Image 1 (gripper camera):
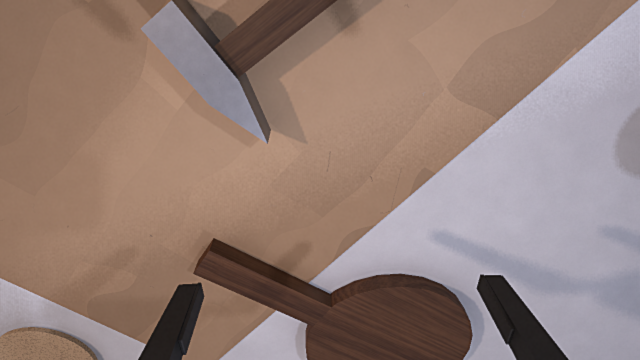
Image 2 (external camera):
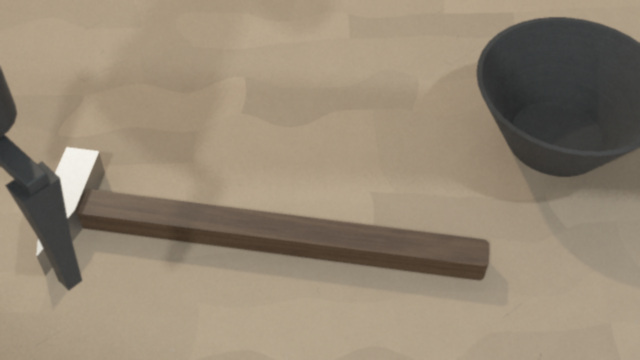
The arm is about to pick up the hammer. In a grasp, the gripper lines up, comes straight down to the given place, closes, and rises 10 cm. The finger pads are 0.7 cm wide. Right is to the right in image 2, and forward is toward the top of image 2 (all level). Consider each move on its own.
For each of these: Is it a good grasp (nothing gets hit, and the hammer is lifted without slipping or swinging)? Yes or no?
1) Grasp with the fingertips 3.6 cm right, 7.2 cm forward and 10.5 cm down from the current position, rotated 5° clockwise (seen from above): No
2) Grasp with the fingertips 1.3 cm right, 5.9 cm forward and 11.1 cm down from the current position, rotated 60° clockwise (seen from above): Yes
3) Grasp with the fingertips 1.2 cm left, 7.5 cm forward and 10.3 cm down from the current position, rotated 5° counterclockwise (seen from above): Yes
